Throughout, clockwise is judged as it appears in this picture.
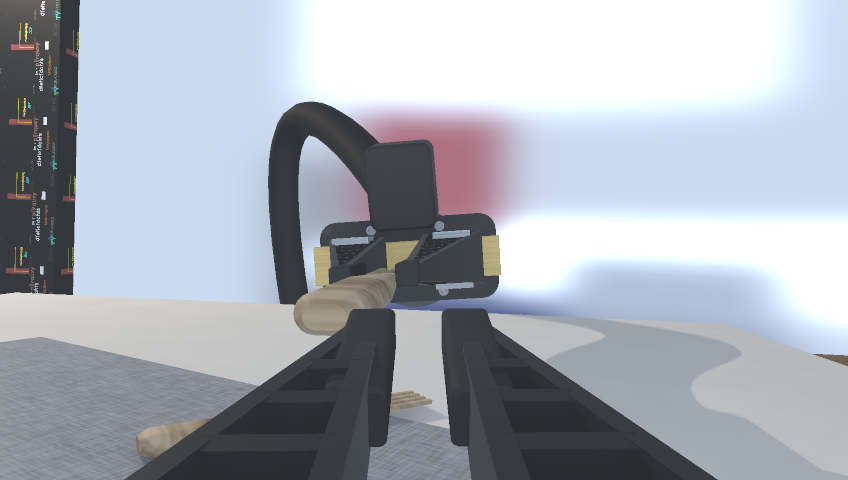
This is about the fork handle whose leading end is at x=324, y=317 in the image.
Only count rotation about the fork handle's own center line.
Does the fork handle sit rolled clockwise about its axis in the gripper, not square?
Yes
